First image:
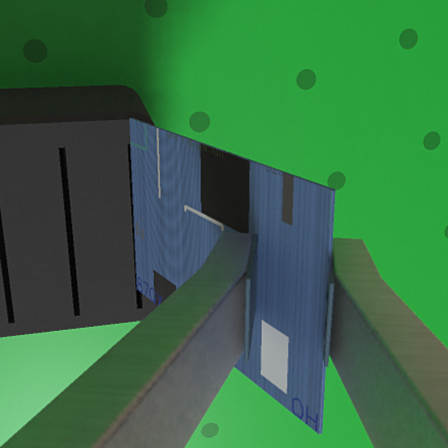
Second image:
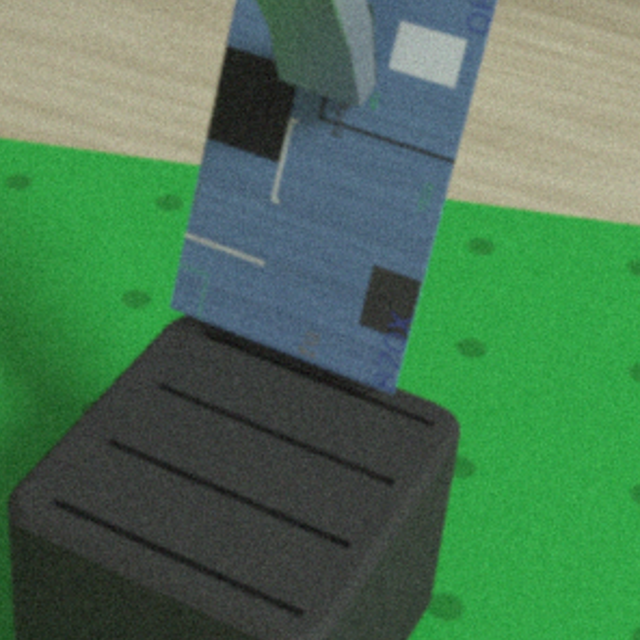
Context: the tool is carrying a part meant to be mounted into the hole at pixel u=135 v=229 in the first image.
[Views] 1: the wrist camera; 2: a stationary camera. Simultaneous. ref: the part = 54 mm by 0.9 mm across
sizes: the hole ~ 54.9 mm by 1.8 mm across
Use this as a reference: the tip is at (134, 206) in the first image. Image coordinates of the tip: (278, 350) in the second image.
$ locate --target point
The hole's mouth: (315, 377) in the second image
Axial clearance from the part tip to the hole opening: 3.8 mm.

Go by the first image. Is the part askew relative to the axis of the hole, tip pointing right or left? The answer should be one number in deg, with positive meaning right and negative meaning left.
-21

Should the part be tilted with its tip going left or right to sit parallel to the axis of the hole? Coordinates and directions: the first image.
right
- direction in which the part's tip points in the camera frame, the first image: [-0.59, -0.25, 0.77]
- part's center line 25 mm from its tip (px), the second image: (304, 240)

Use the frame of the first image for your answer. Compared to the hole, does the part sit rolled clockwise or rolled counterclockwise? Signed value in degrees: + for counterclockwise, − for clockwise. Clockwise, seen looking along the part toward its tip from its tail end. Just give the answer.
-1
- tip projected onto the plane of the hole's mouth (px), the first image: (133, 202)
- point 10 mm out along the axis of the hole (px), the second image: (318, 342)
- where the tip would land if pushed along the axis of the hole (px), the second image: (277, 363)
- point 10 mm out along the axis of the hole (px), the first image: (138, 241)

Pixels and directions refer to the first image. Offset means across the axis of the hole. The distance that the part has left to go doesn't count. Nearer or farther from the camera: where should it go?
farther
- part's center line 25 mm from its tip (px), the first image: (175, 230)
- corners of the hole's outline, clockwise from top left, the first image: (127, 145), (133, 145), (142, 306), (136, 307)

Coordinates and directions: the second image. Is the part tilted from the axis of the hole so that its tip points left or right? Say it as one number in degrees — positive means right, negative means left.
-8

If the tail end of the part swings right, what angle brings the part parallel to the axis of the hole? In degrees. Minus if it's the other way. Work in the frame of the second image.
-8
